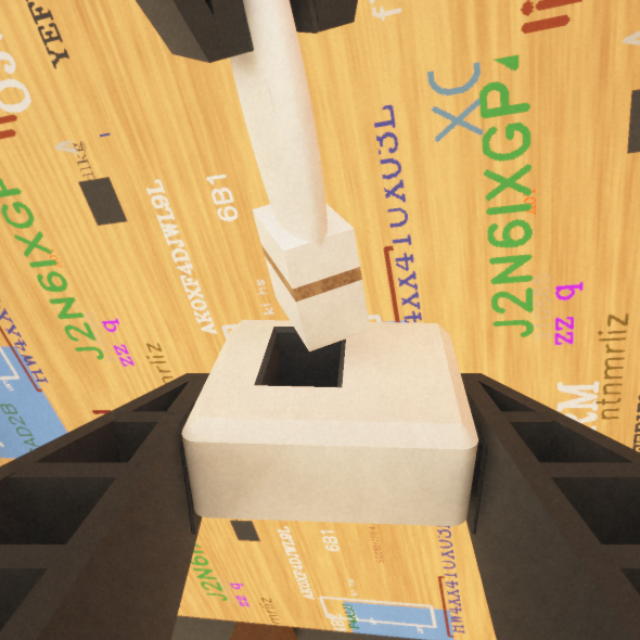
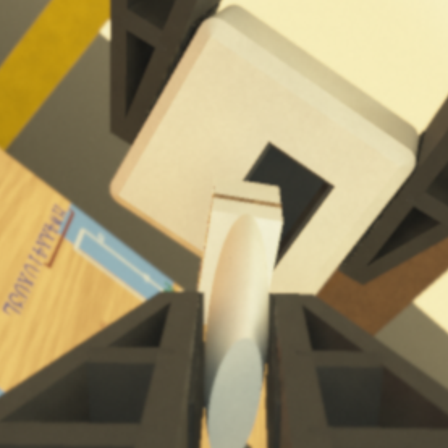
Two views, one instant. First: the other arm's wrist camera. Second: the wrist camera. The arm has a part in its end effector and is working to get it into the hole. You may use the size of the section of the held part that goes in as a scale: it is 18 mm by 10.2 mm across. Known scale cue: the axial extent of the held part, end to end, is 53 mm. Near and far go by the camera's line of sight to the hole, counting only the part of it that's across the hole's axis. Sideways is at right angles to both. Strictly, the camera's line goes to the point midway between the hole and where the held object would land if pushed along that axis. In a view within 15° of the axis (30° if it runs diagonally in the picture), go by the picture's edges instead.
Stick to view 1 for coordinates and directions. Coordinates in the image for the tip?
(321, 316)
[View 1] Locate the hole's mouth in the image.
(304, 354)
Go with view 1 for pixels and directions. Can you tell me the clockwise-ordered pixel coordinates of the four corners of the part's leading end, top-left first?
(279, 303), (330, 285), (368, 330), (309, 351)
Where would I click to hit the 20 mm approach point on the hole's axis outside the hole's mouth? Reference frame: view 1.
(300, 232)
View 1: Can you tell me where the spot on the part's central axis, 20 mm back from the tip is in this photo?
(294, 198)
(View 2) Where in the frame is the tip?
(237, 232)
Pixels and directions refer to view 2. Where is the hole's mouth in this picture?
(268, 212)
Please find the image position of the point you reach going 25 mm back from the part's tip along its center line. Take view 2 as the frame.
(236, 296)
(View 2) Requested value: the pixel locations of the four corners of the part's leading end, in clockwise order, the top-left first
(216, 178), (276, 187), (257, 283), (201, 275)
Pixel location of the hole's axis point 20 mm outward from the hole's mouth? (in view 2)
(242, 261)
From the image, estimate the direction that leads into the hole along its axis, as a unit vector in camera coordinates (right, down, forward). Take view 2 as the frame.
[0.21, -0.45, 0.87]
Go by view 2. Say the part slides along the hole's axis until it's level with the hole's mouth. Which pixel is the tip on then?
(244, 220)
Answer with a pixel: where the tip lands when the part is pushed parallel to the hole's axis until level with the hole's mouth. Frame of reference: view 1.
(321, 344)
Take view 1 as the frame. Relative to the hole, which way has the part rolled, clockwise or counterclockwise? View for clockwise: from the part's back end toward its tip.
Counterclockwise
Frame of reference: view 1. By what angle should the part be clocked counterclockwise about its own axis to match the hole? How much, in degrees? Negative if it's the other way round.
-22
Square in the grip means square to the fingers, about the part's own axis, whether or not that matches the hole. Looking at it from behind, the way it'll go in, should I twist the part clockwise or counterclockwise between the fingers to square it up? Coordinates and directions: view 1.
counterclockwise
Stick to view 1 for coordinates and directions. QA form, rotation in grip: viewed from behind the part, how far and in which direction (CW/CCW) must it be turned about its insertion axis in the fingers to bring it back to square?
8° CCW
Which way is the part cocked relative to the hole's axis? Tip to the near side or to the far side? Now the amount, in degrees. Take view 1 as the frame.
8 deg to the far side
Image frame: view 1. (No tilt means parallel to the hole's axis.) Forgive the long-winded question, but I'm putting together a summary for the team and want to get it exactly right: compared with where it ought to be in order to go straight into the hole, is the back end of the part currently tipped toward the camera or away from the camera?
Toward
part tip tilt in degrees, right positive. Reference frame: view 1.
10
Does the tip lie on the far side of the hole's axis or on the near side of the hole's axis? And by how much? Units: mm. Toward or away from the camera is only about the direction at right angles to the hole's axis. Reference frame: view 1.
3.5 mm to the far side
